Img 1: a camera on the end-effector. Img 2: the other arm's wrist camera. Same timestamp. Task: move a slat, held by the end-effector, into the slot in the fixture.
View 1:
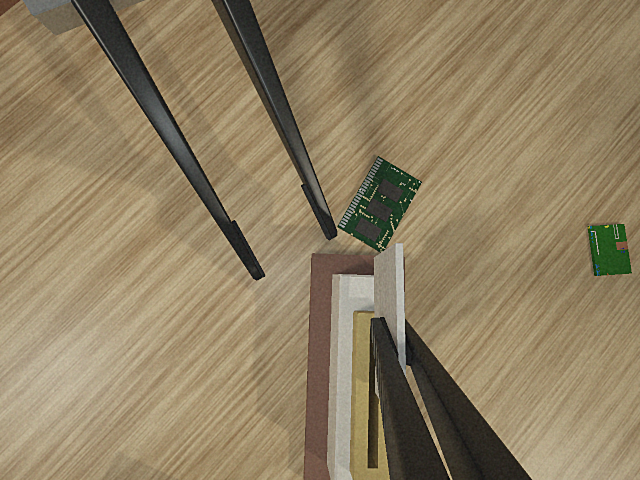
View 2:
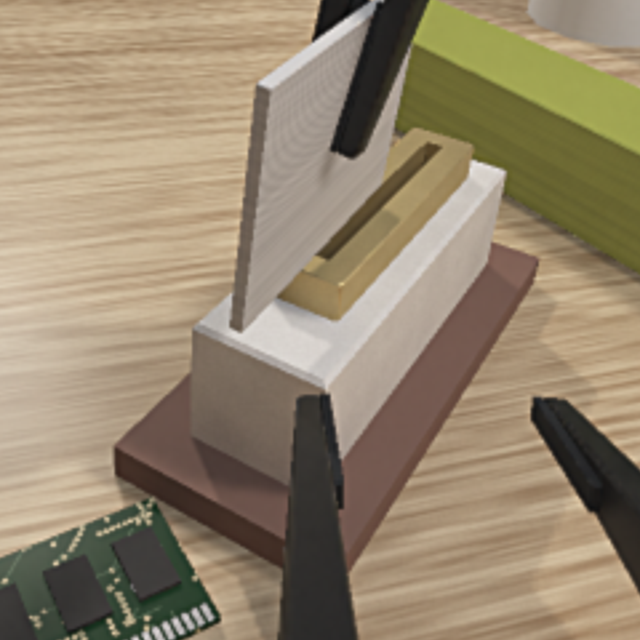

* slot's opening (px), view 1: [373, 395]
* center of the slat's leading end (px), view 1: [377, 323]
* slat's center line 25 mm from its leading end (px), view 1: [387, 327]
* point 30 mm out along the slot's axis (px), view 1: [392, 420]
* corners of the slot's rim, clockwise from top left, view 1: [369, 326], [379, 326], [377, 468], [367, 468]
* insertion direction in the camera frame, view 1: [-0.08, 0.11, 0.99]
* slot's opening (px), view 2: [383, 194]
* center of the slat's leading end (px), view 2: [313, 248]
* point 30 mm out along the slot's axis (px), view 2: [399, 76]
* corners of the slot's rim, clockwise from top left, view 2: [308, 253], [426, 141], [443, 146], [328, 260]
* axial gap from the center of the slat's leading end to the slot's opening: 3 mm
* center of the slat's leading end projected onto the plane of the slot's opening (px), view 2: [312, 260]
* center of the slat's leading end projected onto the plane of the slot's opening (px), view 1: [375, 322]

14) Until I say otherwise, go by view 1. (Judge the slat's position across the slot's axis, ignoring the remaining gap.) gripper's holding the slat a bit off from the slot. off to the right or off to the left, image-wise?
to the right

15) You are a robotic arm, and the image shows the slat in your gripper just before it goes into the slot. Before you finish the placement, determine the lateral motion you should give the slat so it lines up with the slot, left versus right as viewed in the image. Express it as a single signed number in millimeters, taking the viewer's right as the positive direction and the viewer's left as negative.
-2 mm

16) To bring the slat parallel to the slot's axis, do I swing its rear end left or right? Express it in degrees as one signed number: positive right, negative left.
5

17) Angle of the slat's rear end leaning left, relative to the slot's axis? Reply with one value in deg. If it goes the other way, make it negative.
5

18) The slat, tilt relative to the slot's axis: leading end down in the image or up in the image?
down

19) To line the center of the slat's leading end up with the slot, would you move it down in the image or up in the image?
down

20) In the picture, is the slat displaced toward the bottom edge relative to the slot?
No

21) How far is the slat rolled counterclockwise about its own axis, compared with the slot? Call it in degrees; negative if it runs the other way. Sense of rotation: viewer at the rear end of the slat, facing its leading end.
1

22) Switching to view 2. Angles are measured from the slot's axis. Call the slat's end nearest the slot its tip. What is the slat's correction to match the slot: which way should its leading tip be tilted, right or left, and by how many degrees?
Right, 4 degrees

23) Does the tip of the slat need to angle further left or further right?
Further right

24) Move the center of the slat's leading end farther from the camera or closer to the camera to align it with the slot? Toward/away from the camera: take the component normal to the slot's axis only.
farther

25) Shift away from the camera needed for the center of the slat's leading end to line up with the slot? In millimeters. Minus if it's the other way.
30
